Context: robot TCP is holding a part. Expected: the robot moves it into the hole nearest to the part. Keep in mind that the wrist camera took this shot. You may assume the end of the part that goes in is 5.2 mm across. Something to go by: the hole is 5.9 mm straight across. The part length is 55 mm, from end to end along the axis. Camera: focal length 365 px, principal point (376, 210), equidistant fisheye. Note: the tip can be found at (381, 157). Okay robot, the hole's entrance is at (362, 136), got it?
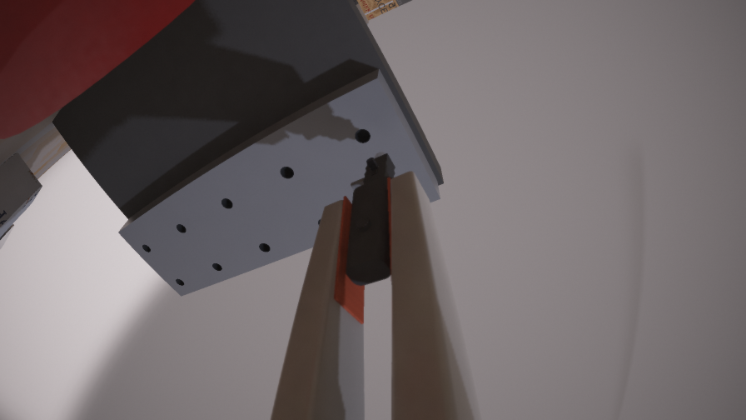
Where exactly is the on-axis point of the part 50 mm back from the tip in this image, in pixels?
(370, 257)
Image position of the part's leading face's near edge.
(382, 152)
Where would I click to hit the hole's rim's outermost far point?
(361, 143)
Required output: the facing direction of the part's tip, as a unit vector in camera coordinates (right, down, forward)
[0.07, -0.60, 0.80]
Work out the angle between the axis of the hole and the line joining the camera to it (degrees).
25°
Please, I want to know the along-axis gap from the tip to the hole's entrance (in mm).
13 mm
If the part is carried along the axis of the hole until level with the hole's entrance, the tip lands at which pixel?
(383, 142)
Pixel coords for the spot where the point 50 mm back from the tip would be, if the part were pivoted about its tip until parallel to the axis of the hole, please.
(374, 256)
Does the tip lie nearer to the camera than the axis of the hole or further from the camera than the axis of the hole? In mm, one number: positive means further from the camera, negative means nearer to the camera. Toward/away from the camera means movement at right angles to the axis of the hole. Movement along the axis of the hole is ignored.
+1
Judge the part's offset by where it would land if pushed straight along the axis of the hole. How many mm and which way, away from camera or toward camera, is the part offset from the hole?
1 mm away from the camera.
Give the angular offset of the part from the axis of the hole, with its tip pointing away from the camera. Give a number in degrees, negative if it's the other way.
0
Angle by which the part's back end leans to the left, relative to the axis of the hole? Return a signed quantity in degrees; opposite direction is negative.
+1
